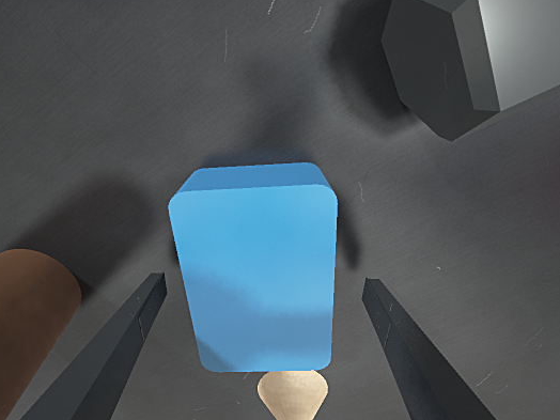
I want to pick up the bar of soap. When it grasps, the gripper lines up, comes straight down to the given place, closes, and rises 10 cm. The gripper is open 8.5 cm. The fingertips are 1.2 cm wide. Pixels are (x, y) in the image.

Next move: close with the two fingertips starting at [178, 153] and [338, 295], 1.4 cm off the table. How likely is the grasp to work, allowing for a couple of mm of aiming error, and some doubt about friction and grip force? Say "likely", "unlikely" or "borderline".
borderline
